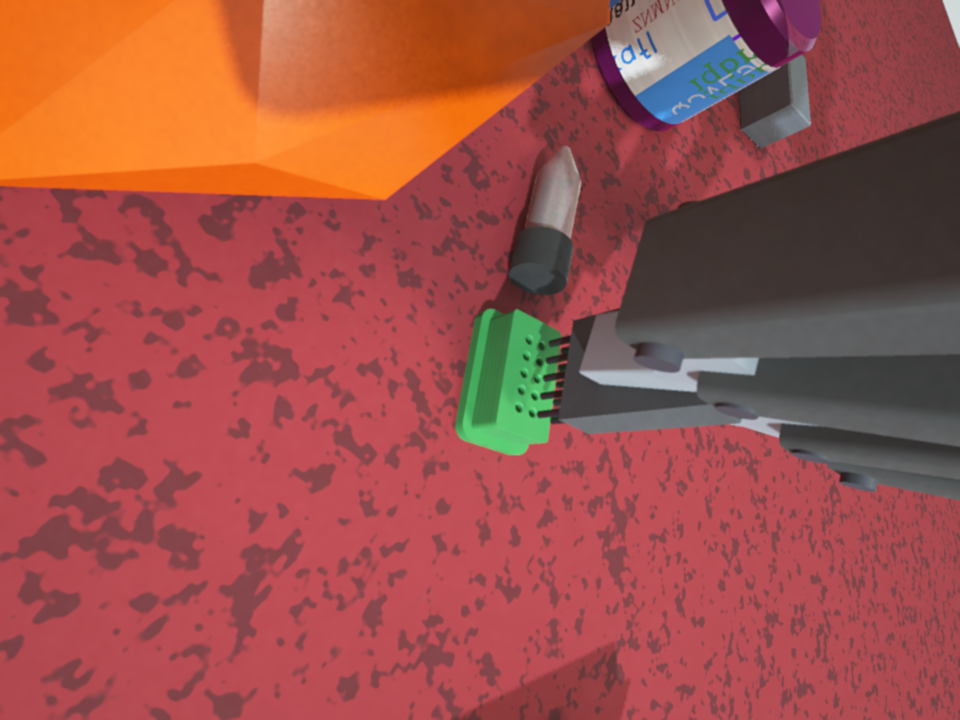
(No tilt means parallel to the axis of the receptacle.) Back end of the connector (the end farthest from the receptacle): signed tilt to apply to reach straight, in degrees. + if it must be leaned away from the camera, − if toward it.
-2°
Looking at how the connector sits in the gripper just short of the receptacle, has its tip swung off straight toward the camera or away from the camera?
Its tip has swung 2° toward the camera.
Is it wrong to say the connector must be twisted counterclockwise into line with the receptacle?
No
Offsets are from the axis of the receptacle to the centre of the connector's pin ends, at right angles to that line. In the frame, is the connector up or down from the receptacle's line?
It's down from the line in the frame.
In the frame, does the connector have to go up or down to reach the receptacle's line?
It has to go up in the frame.
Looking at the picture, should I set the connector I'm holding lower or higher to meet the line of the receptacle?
higher
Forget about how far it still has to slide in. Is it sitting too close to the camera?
Yes
